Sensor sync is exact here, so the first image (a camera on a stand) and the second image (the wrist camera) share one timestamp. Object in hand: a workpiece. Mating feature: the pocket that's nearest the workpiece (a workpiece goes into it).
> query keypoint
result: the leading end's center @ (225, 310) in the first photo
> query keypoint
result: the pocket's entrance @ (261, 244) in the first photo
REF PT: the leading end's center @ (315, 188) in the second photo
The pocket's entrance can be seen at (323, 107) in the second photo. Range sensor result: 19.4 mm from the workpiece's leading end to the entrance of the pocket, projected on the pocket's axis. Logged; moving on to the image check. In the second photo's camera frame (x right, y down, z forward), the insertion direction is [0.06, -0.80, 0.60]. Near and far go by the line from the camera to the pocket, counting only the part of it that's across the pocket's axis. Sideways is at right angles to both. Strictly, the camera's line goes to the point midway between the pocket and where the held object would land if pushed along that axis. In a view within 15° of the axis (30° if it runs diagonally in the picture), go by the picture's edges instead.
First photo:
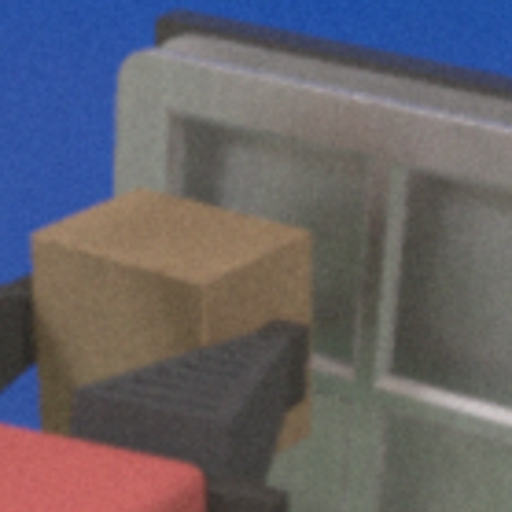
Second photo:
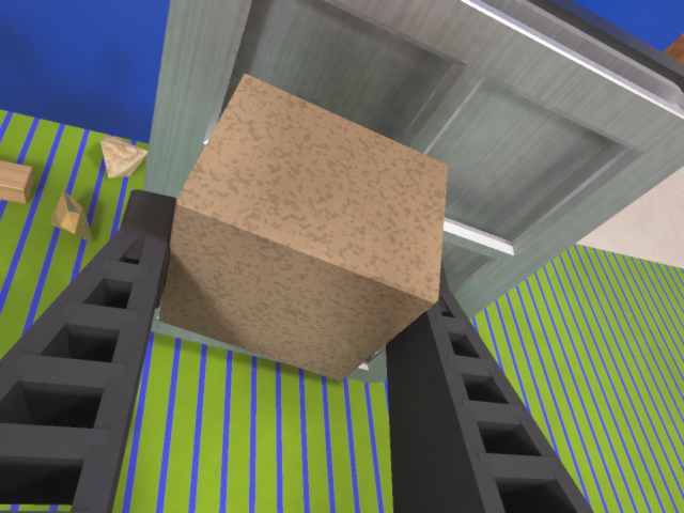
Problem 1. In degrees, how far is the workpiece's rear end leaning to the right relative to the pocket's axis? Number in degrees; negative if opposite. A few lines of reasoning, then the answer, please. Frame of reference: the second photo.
Leading end at (315, 188)
30 mm back along its center line: (284, 290)
If it were straight, that would be at (301, 292)
The difference has a component of 17.2 px to the left
At about 4.9 px/mm, that's 17.2 / 4.9 = 3.5 mm
Its rear end leans asin(3.5 / 30) = 7° that way, so its leading end points to the right
=> -7
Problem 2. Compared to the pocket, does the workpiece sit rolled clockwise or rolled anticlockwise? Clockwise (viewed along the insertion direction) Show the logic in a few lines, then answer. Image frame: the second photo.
Across its leading end, its midline runs from (227, 151) to (397, 222)
Matched to the pocket, that would run from (228, 149) to (396, 224)
So it's rolled about 2° anticlockwise
=> Anticlockwise
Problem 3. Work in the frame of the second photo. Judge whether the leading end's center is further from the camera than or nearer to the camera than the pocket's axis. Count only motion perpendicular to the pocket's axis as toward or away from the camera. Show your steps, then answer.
The second photo: leading end at (315, 188), pocket at (323, 107)
The first photo: leading end at (225, 310), pocket at (261, 244)
Let g be the gap along the axis, d the offset away from the second photo's camera, and s the offset to the right in the second photo
s ≈ 1.0 mm
In the second photo it looks 18.7 mm out along the axis: 0.59 g + 0.81 d - 0.01 s = 18.7
In the first photo it looks 8.9 mm across the axis (down is positive): 0.94 d + 0.35 s = 8.9
Solving: g = 19.2 mm, d = 9.1 mm
=> Further
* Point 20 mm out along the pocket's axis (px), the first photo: (212, 269)
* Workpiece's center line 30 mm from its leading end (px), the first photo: (134, 355)
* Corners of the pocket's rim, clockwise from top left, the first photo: (175, 118), (364, 162), (348, 370), (166, 319)
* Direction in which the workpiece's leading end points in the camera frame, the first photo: [0.64, -0.36, 0.68]
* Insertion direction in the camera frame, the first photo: [0.56, -0.34, 0.76]
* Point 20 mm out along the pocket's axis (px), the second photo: (315, 161)
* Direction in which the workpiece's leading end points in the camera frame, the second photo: [0.18, -0.79, 0.59]
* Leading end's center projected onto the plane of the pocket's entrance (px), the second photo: (322, 137)
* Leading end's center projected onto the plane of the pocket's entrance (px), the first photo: (272, 284)
